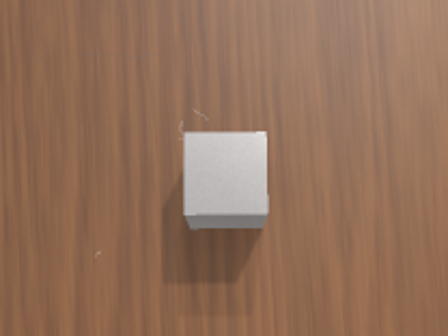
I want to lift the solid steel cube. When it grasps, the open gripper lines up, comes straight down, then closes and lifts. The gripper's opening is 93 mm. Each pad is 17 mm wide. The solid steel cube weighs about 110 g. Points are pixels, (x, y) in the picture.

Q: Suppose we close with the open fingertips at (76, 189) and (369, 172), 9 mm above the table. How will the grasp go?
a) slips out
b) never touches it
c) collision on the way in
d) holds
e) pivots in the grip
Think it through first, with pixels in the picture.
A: Way in: clear.
The fingers overlap it by 15 mm from their tips.
Width at the pads: 24 mm
Once gripped, the pads press on it head-on.
Weight: about 110 g
Center of mass: (226, 183), 2 mm horizontally from the middle of where it's gripped
The pads can hold that.
Answer: d
